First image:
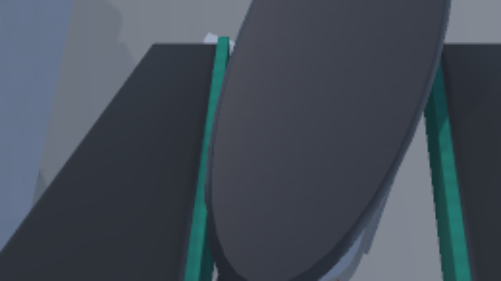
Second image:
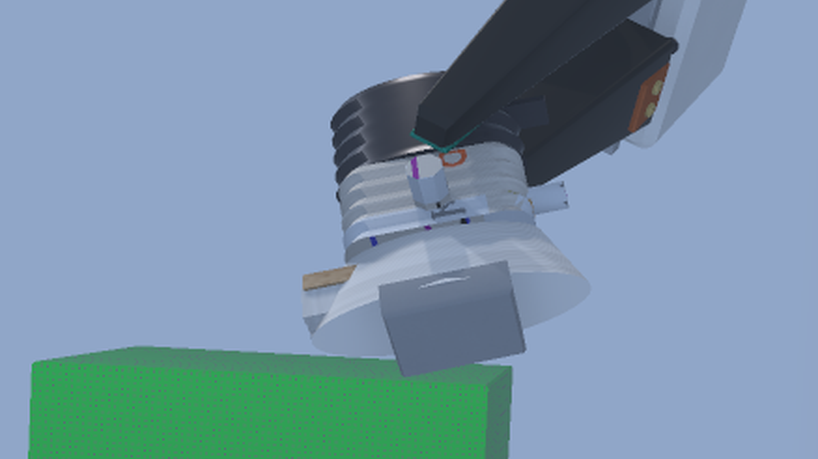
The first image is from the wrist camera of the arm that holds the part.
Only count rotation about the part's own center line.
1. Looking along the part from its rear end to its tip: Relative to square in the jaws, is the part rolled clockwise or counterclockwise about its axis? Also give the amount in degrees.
20 degrees clockwise
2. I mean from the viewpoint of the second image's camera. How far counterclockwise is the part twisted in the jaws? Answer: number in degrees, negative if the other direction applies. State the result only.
20
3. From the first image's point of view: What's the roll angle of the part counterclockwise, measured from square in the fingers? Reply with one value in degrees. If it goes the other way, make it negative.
-20
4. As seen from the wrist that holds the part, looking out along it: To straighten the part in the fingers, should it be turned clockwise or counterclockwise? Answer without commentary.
counterclockwise
